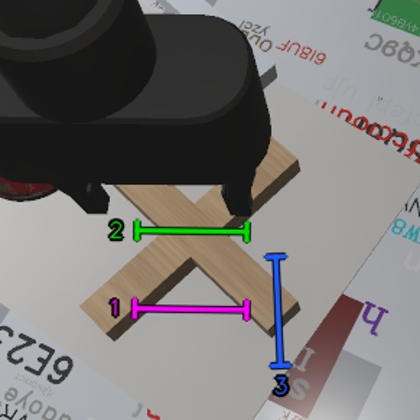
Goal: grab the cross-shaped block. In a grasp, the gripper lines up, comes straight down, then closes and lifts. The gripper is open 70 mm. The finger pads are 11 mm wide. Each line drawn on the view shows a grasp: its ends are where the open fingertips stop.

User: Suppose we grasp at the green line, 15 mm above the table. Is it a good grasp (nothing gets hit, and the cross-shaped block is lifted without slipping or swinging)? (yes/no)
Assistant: yes
